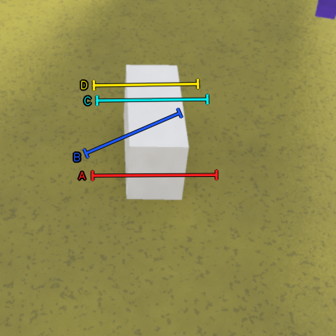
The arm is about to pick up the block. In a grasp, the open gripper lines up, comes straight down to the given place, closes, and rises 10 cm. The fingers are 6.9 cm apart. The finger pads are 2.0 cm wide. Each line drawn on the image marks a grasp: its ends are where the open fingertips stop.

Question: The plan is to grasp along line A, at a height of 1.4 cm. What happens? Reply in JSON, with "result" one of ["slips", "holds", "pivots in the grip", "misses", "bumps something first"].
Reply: {"result": "holds"}
